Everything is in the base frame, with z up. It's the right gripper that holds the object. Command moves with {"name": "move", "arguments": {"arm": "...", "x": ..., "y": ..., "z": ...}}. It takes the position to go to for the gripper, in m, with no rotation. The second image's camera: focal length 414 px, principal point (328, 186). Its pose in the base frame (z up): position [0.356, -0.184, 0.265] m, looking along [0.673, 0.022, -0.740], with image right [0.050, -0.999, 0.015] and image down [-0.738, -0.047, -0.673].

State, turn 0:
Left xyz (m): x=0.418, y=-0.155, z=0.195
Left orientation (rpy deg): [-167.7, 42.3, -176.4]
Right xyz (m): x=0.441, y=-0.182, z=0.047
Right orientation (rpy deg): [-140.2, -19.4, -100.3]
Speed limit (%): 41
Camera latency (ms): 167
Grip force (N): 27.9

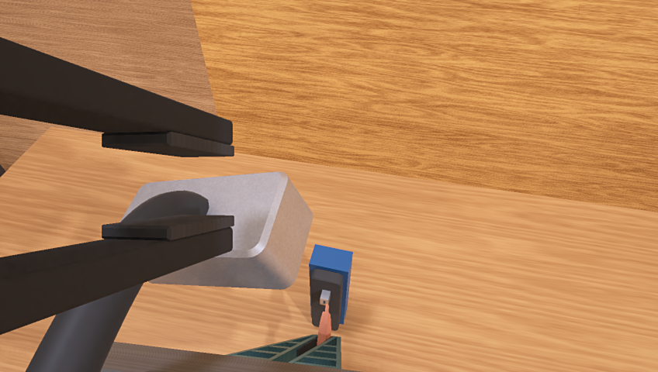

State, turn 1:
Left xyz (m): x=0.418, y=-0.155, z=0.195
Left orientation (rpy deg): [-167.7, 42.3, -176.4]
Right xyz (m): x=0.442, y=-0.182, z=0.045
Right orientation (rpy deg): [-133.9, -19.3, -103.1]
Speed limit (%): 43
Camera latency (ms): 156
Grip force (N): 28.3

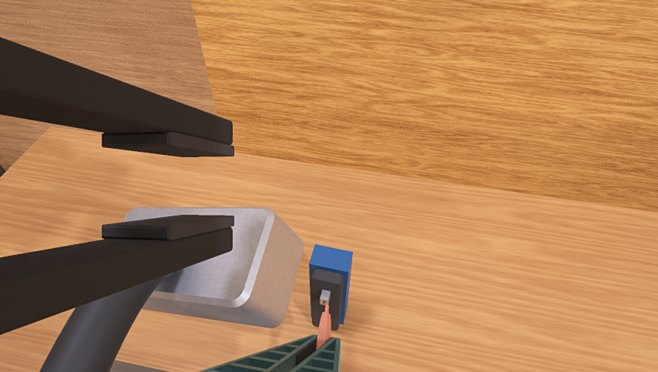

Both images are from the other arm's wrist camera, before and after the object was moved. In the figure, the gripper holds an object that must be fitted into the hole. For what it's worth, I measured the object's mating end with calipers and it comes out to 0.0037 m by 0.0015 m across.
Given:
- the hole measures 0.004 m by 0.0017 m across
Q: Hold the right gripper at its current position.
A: {"name": "move", "arguments": {"arm": "right", "x": 0.442, "y": -0.182, "z": 0.045}}
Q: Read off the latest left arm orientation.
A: [-167.7, 42.3, -176.4]
